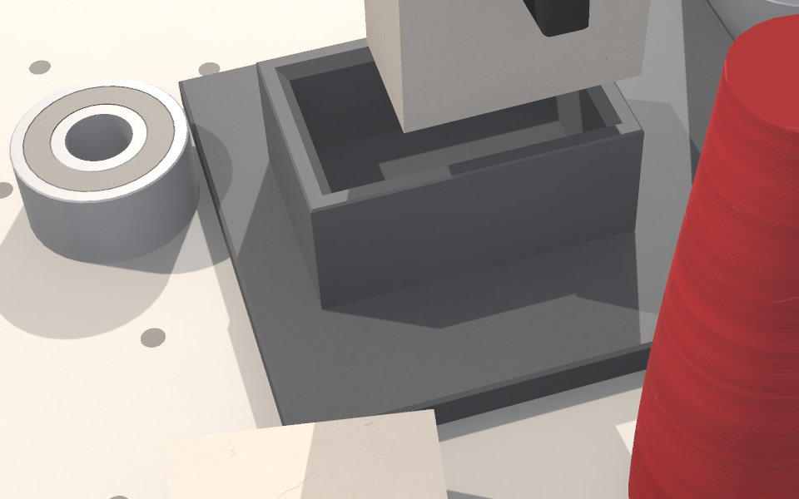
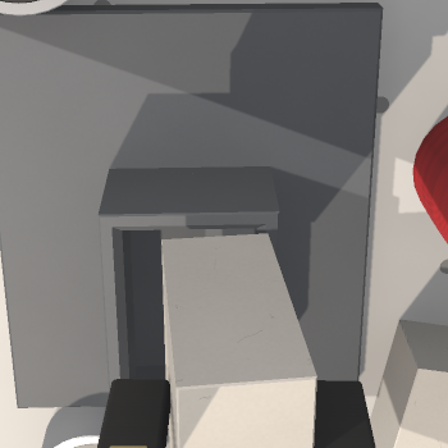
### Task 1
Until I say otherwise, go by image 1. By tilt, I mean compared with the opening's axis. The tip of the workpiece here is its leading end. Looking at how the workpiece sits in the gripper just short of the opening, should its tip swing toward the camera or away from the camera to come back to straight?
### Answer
Its tip should swing 5° toward the camera.
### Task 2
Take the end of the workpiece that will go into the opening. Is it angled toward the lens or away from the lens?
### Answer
Away from the lens
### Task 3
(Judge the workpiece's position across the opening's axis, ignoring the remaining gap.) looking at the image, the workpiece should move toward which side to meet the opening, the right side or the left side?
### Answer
the left side
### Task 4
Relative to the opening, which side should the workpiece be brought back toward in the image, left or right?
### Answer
Left
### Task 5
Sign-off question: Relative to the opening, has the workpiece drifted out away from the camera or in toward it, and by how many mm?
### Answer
In toward the camera, 2.4 mm
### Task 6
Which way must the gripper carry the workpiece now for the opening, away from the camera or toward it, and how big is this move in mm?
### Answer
Away from the camera, 2.4 mm.
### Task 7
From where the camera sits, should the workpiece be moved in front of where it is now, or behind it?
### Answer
behind
